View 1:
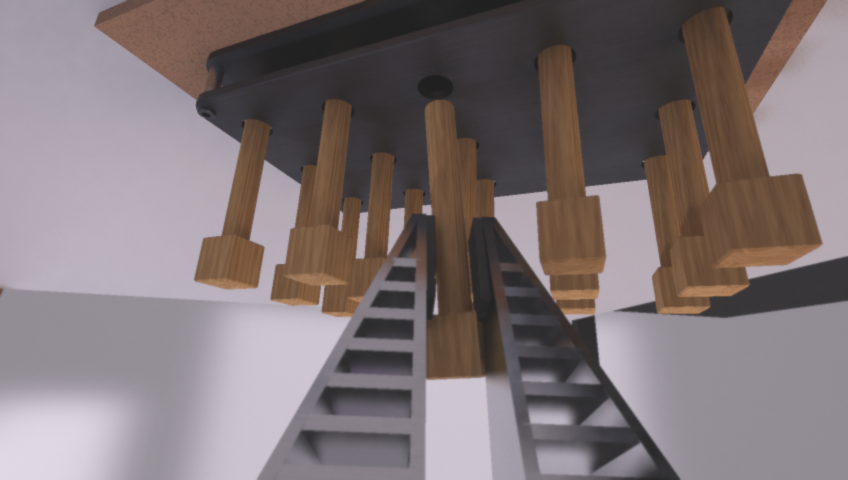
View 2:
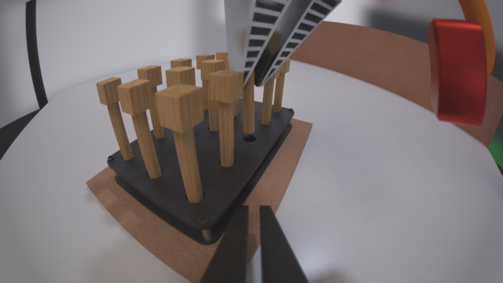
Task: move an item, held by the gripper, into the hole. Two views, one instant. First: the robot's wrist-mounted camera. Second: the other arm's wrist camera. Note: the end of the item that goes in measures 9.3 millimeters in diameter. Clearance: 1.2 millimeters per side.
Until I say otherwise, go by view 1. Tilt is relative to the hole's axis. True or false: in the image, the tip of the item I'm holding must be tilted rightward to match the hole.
True
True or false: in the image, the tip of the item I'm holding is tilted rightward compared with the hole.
False
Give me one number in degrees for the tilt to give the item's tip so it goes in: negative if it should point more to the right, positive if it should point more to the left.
-5°
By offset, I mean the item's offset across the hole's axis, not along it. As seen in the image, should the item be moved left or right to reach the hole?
Left
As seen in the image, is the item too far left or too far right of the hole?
Too far right
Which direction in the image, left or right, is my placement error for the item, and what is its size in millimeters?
Right, 1.5 mm
